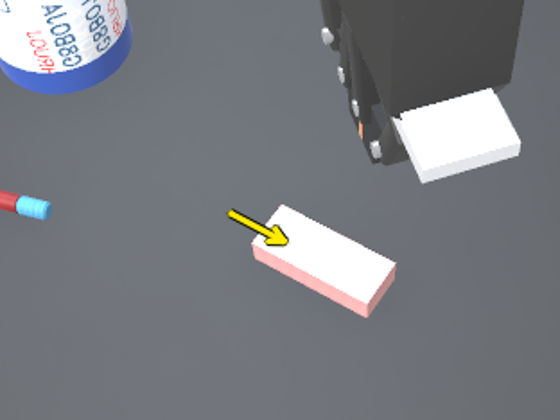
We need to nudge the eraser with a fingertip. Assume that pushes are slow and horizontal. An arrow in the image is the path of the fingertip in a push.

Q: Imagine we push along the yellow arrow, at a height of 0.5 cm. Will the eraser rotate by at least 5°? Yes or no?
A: No
